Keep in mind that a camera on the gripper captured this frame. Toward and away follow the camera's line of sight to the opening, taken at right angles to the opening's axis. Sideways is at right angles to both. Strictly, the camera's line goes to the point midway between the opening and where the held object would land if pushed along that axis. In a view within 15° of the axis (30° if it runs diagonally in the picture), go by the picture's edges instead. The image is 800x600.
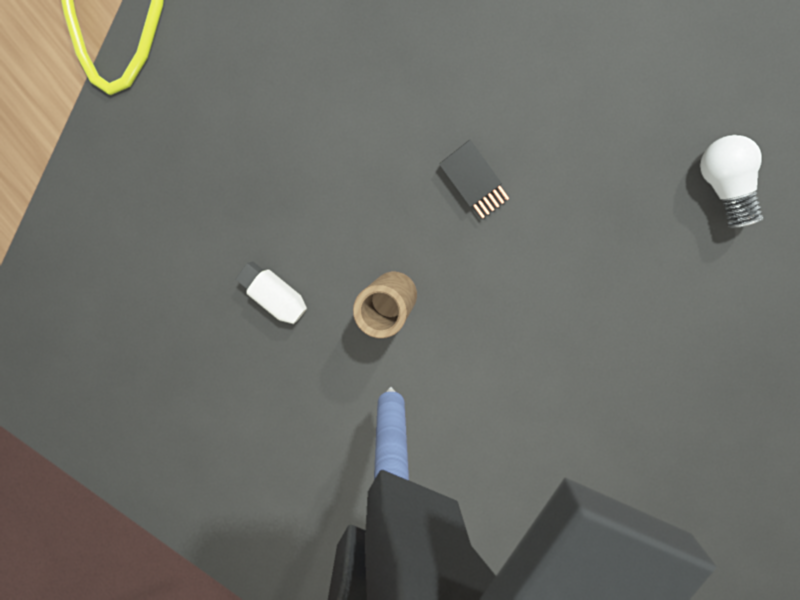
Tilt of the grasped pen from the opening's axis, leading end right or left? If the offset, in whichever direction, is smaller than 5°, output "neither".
left
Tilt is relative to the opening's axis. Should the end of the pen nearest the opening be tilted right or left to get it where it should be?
right
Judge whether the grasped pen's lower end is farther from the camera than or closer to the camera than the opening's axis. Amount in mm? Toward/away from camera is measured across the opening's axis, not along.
farther, 22 mm
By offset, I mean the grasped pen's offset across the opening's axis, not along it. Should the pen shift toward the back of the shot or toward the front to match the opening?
Toward the front
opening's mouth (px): [379, 312]
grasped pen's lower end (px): [390, 388]
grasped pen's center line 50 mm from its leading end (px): [391, 465]
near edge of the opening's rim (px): [388, 295]
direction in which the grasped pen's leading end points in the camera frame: [-0.02, -0.30, 0.96]
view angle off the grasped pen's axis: 26.9°
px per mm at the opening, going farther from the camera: 2.4
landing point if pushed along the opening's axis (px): [394, 380]
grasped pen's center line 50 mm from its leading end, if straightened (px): [362, 450]
